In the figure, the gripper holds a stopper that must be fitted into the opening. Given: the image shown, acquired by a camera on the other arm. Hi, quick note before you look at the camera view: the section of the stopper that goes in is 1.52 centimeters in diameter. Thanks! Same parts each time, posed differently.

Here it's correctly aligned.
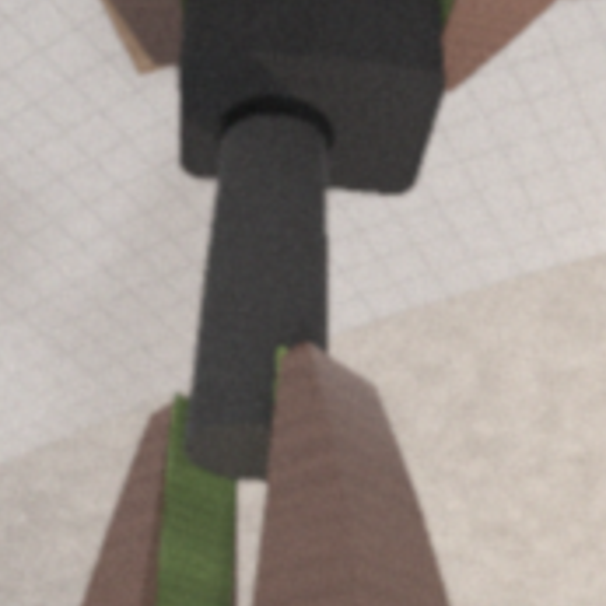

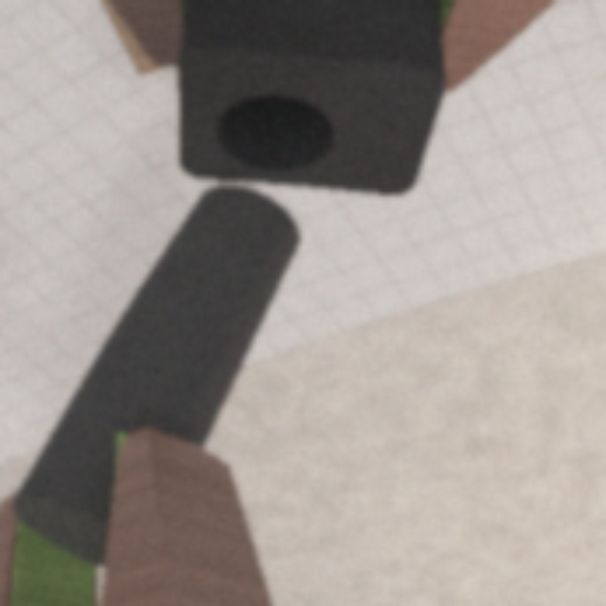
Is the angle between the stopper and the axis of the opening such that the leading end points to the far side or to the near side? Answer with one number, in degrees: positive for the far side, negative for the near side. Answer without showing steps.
+2

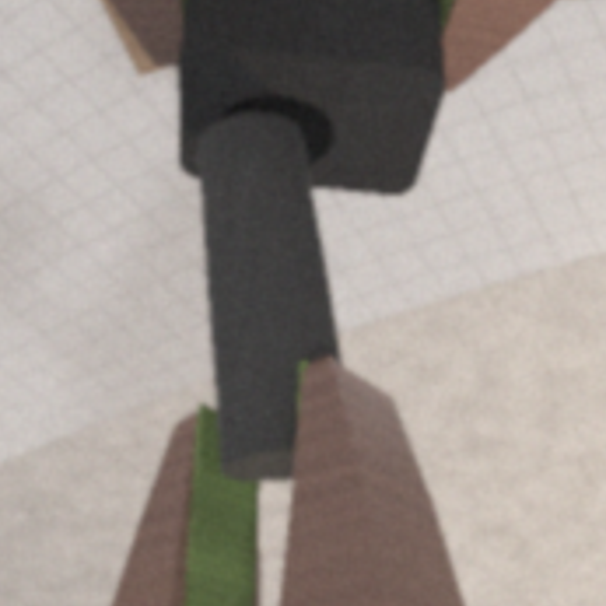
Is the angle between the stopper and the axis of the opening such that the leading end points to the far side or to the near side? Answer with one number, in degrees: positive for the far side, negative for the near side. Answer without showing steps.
-10

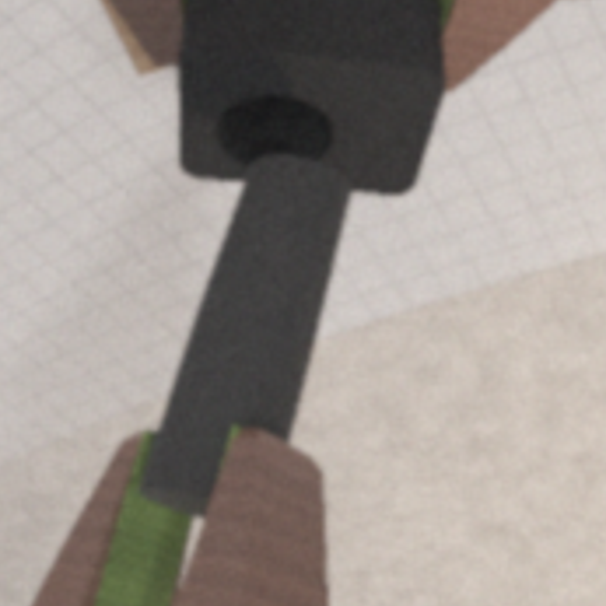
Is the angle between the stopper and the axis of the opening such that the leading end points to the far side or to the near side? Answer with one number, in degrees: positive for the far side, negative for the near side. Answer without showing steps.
-11

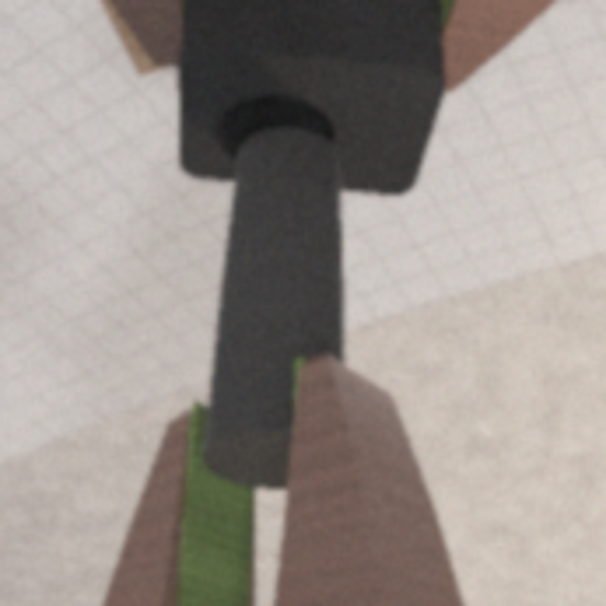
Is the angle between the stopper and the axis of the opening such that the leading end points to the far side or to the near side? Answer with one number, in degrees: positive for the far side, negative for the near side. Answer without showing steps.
+1

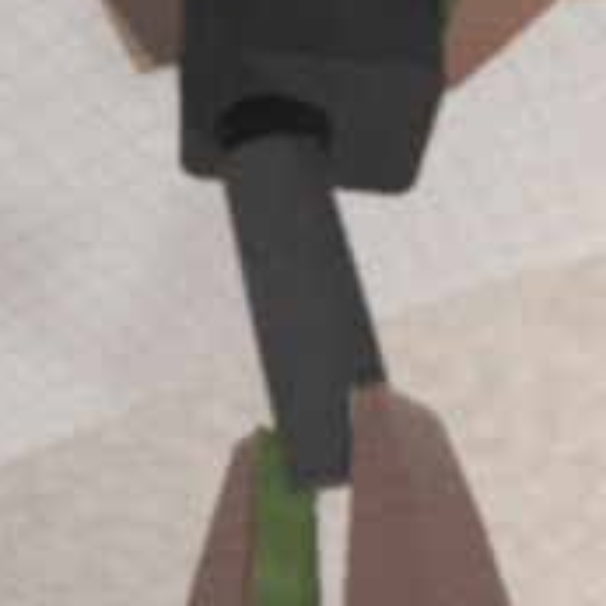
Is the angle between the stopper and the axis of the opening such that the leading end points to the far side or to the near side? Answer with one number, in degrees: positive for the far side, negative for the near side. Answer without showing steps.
-17

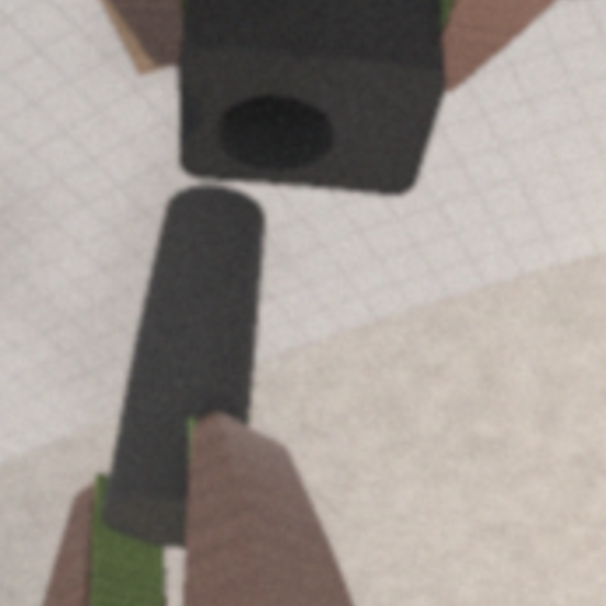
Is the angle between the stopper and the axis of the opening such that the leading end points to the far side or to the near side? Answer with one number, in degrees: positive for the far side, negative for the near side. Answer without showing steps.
+1

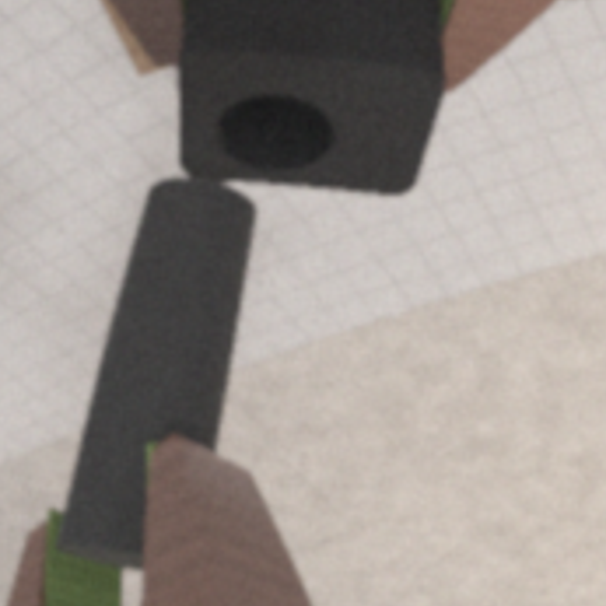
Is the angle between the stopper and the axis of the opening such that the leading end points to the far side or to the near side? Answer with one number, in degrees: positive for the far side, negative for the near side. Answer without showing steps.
-10
